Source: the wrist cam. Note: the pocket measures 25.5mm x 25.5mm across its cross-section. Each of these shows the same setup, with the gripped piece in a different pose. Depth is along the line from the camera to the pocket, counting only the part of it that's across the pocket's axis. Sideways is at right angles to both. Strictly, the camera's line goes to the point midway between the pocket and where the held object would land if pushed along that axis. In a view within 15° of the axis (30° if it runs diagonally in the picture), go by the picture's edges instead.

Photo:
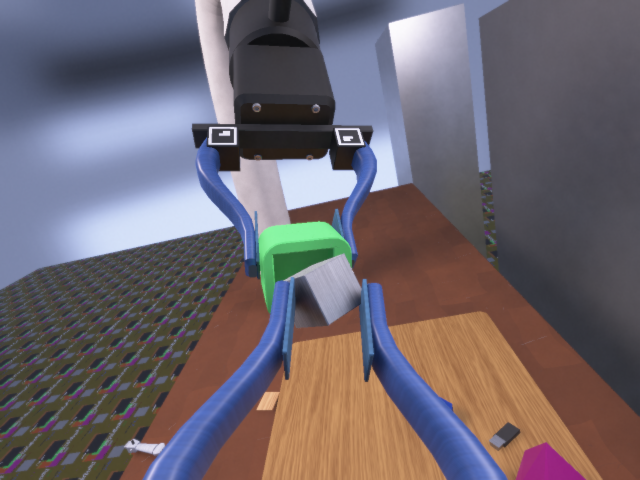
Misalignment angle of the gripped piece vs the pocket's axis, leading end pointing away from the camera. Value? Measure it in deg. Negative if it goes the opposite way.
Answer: 22

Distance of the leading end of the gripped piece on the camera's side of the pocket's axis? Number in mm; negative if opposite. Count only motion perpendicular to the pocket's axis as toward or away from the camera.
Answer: -1.4

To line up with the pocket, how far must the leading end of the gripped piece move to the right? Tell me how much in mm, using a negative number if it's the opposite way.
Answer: 3.2

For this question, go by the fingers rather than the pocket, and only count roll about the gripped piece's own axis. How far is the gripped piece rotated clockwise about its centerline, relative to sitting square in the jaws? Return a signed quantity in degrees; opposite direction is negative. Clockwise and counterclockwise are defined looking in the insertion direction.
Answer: -32
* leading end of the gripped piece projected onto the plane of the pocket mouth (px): (299,285)
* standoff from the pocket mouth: 9.5 mm

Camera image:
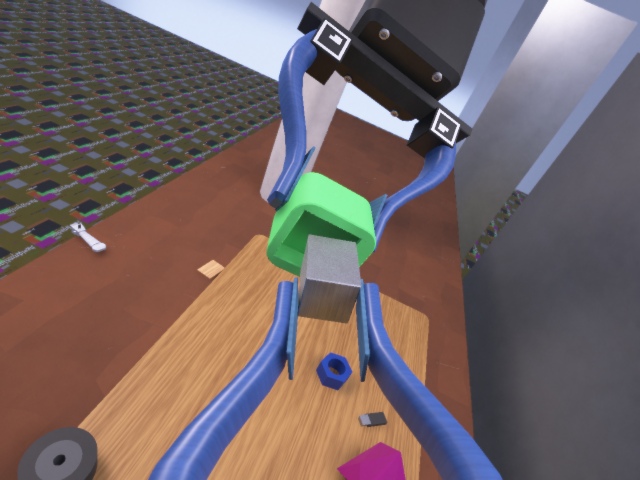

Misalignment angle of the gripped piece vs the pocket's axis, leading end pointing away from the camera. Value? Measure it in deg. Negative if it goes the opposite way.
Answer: 2

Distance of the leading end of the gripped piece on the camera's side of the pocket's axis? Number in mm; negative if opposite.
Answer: -1.0

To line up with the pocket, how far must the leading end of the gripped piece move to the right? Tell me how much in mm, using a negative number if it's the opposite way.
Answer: -4.5

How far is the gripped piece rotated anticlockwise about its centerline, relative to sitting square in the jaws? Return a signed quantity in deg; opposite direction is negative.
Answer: -11
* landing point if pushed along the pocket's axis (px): (327,249)
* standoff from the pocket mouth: 4.6 mm

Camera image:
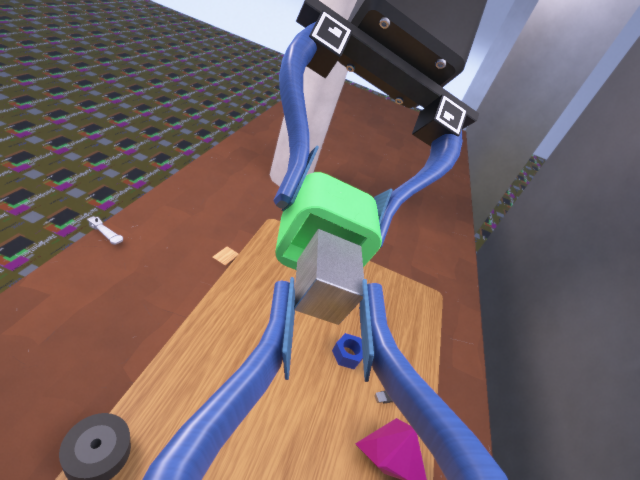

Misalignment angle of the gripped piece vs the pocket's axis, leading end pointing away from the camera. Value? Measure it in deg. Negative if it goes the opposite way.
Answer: 0

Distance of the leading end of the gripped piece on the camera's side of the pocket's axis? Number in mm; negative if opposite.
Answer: 3.7

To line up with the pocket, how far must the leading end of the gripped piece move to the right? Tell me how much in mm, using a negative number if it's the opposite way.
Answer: -2.1

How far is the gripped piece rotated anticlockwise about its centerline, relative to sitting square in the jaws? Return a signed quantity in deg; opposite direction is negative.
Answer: -26
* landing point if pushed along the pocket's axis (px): (328,240)
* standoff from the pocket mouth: 7.3 mm

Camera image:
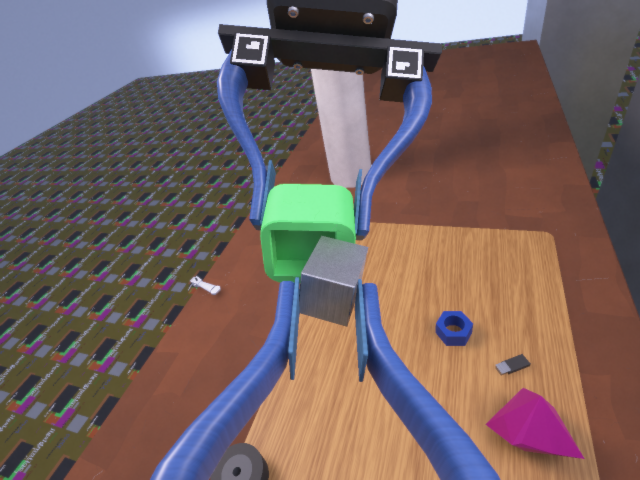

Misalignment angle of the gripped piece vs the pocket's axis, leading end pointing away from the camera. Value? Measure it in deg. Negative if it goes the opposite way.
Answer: 10

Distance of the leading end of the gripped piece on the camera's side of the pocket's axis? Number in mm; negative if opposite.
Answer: 2.3

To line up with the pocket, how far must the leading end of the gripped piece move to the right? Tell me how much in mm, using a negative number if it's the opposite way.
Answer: -15.8

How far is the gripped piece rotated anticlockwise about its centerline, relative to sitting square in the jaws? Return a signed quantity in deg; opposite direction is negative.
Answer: -5
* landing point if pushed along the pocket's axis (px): (341,251)
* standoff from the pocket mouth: 4.9 mm

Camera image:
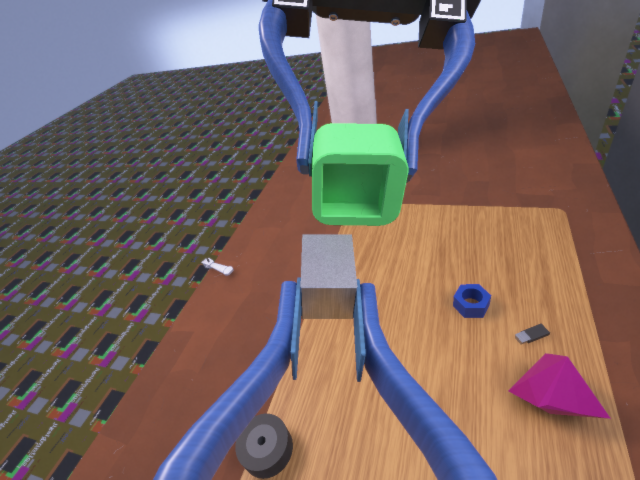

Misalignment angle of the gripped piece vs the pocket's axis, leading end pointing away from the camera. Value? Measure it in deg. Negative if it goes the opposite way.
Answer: -2

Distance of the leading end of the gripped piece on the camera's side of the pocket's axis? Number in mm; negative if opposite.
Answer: -12.3

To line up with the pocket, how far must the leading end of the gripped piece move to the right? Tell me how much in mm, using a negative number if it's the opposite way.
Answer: 12.1

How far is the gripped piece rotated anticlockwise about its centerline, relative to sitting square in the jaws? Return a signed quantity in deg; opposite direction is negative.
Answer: 0
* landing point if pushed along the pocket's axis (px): (326,216)
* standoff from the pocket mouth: 21.5 mm

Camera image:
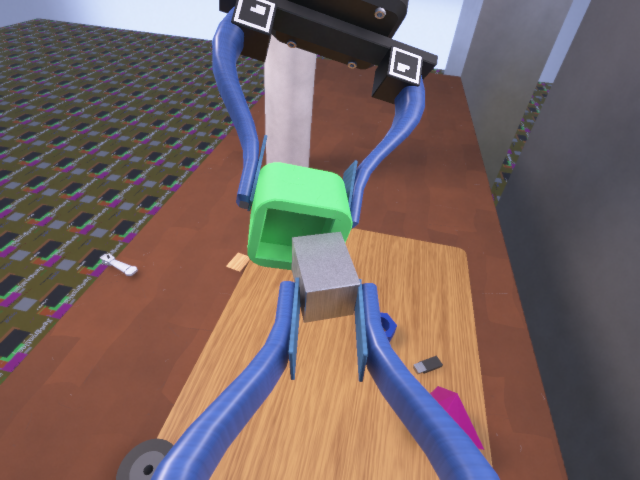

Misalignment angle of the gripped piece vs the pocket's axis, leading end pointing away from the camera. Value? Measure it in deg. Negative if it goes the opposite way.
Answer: -3

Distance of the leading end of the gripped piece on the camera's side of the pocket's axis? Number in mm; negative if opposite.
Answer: -2.6

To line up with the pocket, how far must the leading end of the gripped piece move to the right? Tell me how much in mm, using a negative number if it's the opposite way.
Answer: -8.1

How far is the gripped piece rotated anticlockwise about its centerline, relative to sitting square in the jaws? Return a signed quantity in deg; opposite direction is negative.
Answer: -3
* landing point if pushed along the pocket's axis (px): (314,242)
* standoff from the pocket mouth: 4.8 mm

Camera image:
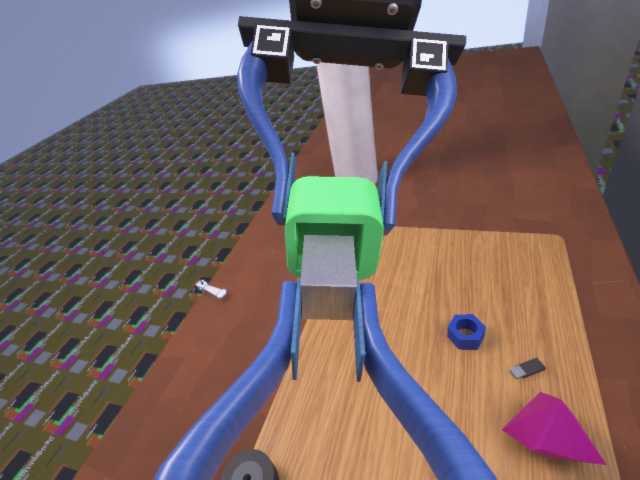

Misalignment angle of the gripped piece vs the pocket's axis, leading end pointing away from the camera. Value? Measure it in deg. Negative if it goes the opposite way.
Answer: 0

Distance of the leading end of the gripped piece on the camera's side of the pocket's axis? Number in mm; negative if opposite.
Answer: 0.0

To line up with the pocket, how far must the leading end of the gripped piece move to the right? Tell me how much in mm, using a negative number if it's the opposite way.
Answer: 0.0

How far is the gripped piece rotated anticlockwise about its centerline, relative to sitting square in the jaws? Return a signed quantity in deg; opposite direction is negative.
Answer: 0
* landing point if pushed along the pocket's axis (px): (328,248)
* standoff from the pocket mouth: 2.3 mm

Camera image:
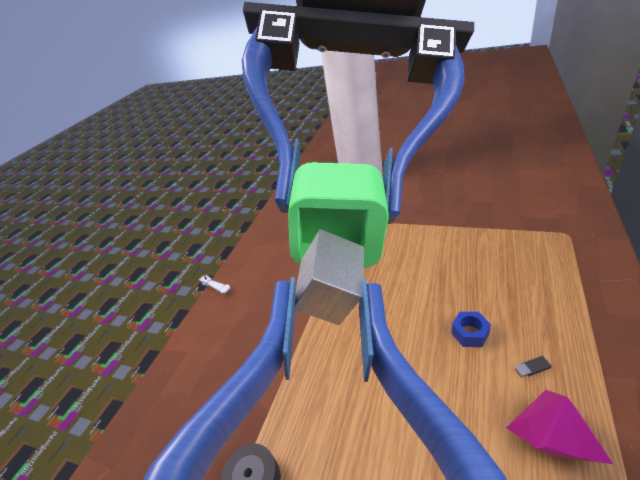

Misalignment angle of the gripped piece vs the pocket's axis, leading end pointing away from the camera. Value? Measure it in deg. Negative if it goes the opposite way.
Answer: 0

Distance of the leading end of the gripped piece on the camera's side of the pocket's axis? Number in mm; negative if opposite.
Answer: -5.6

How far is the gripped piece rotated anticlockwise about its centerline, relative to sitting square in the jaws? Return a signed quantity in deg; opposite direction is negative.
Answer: -23
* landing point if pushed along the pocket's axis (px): (331,246)
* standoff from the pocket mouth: 4.2 mm
